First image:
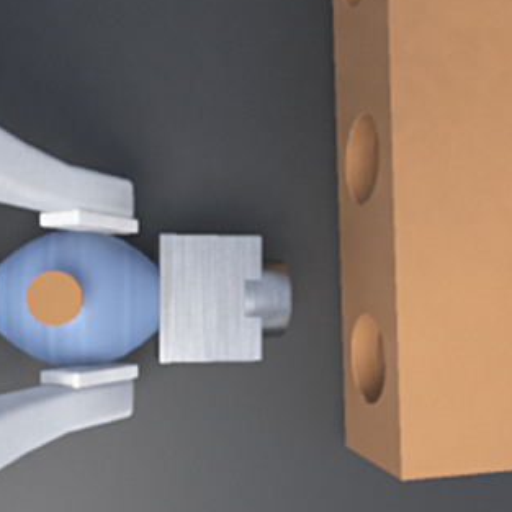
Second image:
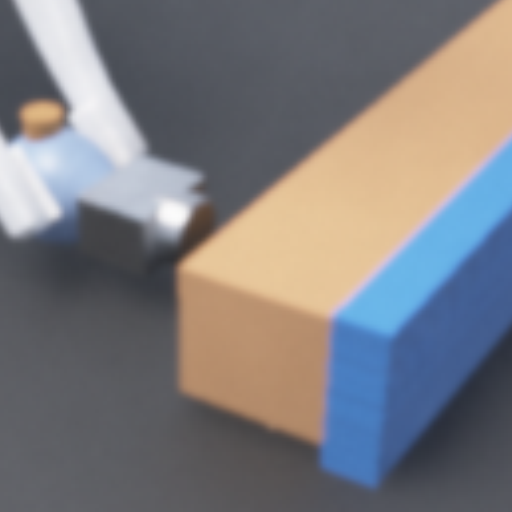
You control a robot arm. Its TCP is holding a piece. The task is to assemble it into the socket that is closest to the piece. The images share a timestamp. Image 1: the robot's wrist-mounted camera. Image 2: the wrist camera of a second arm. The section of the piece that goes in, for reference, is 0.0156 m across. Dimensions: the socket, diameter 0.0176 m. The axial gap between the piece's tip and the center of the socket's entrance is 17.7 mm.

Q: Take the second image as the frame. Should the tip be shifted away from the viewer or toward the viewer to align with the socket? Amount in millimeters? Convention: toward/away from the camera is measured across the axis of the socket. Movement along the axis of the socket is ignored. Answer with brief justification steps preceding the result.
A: The second image: tip at (197, 233), socket at (235, 284)
The first image: tip at (281, 298), socket at (367, 359)
Let g be the gap along the axis, d the offset away from the second image's camera, and s the offset downward in the second image
s ≈ -7.5 mm
In the second image it looks 11.4 mm out along the axis: 0.9 g - 0.44 d - 0.01 s = 11.4
In the first image it looks -12.8 mm across the axis (down is positive): -0.87 d + 0.49 s = -12.8
Solving: g = 17.7 mm, d = 10.5 mm
Answer: 10.5 mm toward
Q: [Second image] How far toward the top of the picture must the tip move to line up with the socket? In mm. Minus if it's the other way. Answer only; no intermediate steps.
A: -7.5
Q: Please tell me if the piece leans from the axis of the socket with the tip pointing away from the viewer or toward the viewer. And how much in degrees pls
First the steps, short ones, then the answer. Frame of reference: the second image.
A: Tip at (197, 233)
30 mm back along its center line: (89, 196)
If it were straight, that would be at (87, 198)
The difference has a component of 1.8 px away from the viewer
At about 2.41 px/mm, that's 1.8 / 2.41 = 0.7 mm
Its rear end leans asin(0.7 / 30) = 1° that way, so its tip points toward the viewer
Answer: 1° toward
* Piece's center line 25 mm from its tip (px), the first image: (153, 298)
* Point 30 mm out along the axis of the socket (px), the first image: (221, 366)
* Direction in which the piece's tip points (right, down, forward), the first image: [0.98, 0.00, 0.21]
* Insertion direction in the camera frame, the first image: [0.98, -0.03, 0.21]
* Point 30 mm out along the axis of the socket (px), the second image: (117, 244)
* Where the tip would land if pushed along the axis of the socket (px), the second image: (267, 256)
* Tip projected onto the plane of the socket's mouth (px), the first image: (365, 295)
